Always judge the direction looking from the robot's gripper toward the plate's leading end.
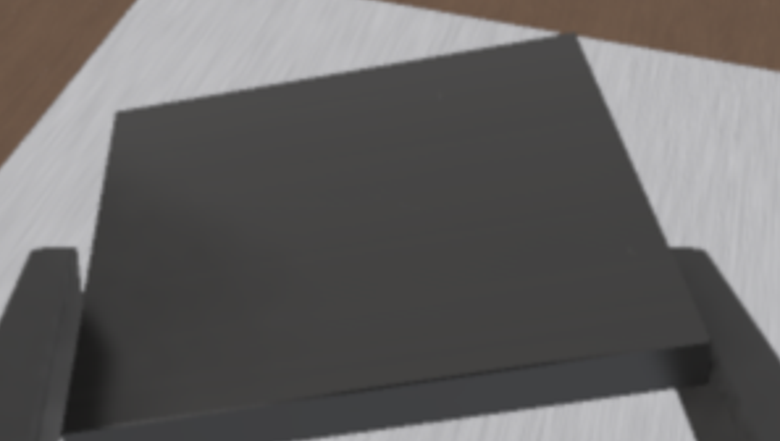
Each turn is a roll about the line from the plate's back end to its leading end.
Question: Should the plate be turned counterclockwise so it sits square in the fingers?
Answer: no

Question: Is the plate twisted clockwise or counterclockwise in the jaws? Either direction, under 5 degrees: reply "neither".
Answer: counterclockwise
